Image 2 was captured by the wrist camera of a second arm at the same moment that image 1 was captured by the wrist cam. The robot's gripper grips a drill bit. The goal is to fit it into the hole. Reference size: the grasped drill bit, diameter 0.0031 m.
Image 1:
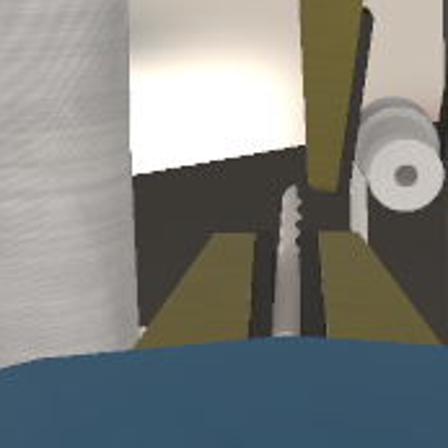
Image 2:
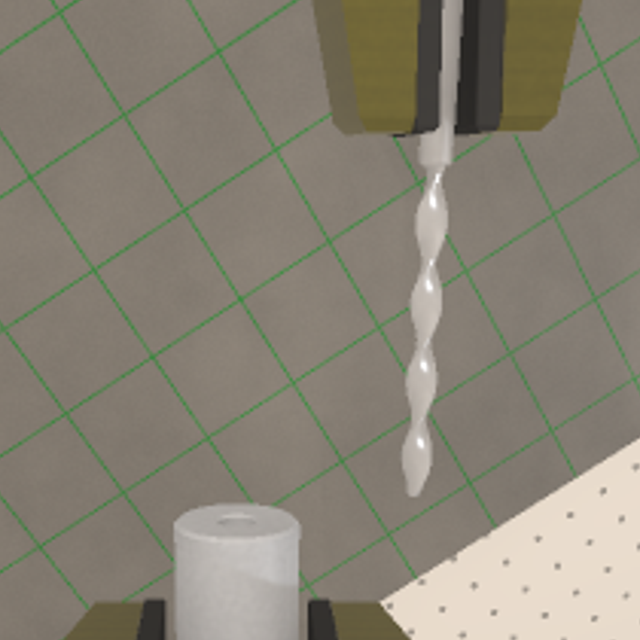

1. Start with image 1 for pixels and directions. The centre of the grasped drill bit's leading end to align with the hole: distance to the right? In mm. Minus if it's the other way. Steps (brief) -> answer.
Leading end at (292, 194), hole at (406, 176)
Gap along the axis ≈ 1.5 mm
Pushed straight in, it lands at (292, 191)
Its miss has a component of 114.8 px to the left
Scale that way ≈ 6.21 px/mm
Offset = 114.8 / 6.21 = 18.5 mm
Answer: 18.5
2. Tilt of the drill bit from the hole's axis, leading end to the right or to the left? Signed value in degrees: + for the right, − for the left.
0
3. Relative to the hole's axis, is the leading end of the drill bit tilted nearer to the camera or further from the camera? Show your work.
If it were straight, the drill bit would be seen about 19° from end-on
It's seen about 16° from end-on
Its back end leans 19 - 16 = 3° nearer to the camera, so its leading end points further from the camera
Answer: further
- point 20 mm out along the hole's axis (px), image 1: (421, 219)
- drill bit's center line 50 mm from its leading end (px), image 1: (286, 315)
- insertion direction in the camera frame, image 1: [-0.01, -0.27, 0.96]
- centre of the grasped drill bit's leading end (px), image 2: (414, 492)
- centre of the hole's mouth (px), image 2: (236, 520)
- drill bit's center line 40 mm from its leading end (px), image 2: (441, 75)
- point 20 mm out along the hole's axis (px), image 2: (236, 315)
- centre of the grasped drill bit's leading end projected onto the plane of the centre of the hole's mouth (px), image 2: (413, 506)
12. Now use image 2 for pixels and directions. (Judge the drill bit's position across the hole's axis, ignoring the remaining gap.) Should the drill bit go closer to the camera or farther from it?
Closer
